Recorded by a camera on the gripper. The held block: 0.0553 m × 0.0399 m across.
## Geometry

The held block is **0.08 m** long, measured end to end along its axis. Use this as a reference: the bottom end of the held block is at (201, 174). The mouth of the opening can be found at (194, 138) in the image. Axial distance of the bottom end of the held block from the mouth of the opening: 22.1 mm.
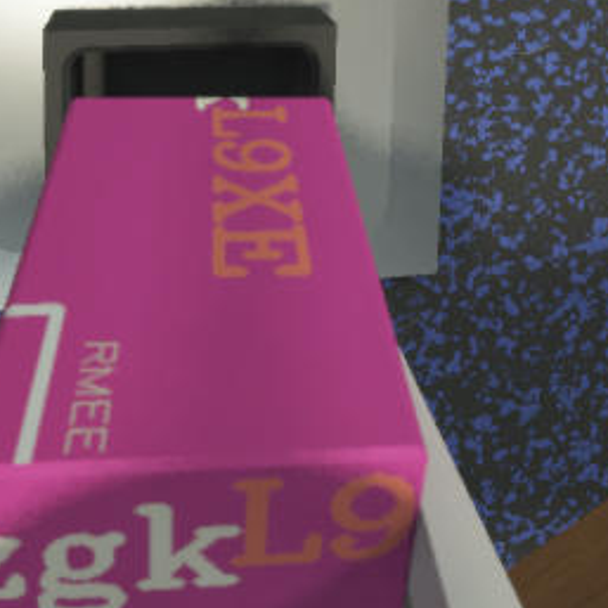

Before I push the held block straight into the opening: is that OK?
Not yet. Swing the held block's back end 7 degrees right and 12 degrees closer to the camera, pivoting on its leading end. Then slide it straight in.
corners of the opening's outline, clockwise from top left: (69, 55), (312, 48), (308, 215), (71, 231)
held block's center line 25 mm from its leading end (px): (199, 256)
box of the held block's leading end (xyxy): [74, 99, 326, 246]
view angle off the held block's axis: 36 degrees
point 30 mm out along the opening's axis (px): (204, 190)
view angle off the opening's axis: 21 degrees
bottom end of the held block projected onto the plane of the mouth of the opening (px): (193, 138)
